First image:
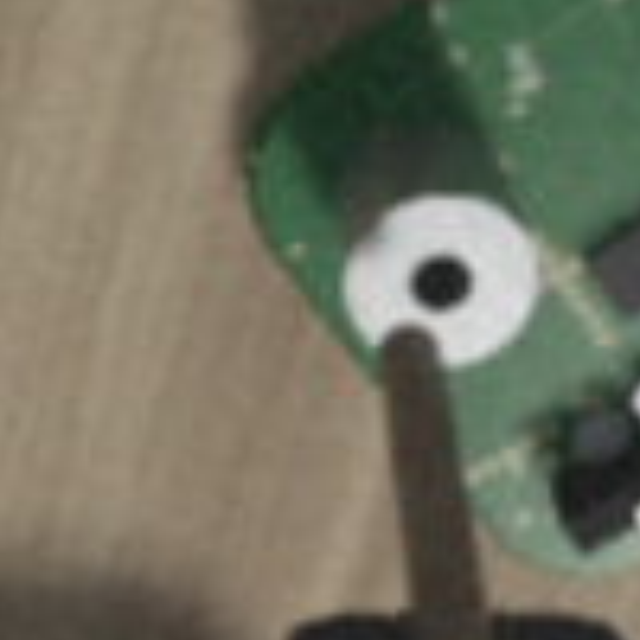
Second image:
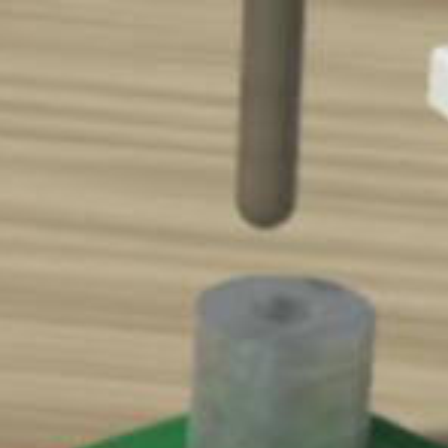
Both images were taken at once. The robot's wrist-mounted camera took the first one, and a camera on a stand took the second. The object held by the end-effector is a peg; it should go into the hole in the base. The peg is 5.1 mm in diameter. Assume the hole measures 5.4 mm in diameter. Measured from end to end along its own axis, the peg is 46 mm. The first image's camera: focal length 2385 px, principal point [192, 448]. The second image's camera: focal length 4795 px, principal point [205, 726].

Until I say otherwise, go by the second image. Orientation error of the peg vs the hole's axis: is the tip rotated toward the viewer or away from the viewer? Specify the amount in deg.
Toward, 1.1 degrees

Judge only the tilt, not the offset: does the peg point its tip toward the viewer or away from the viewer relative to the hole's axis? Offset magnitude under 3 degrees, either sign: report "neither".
neither

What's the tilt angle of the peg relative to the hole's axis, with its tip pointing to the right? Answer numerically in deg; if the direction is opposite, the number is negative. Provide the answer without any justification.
0.8

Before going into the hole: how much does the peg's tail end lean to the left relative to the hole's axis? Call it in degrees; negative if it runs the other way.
0.8

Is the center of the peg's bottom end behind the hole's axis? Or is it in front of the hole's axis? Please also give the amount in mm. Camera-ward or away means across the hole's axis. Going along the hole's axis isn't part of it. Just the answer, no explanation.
Behind, 3 mm

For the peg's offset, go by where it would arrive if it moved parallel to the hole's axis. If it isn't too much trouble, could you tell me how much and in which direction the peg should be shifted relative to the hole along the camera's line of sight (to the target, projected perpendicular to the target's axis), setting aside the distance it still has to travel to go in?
3 mm toward the camera
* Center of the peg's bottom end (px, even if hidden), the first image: [407, 338]
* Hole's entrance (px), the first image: [441, 283]
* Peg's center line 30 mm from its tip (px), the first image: [441, 562]
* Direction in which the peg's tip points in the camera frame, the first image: [0.00, -0.53, 0.85]
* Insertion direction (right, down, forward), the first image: [-0.02, -0.52, 0.85]
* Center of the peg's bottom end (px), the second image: [264, 227]
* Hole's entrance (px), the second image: [285, 309]
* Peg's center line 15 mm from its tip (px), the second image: [272, 52]
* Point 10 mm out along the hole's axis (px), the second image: [292, 195]
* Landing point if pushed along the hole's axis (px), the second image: [260, 294]
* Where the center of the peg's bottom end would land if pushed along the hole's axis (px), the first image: [399, 302]
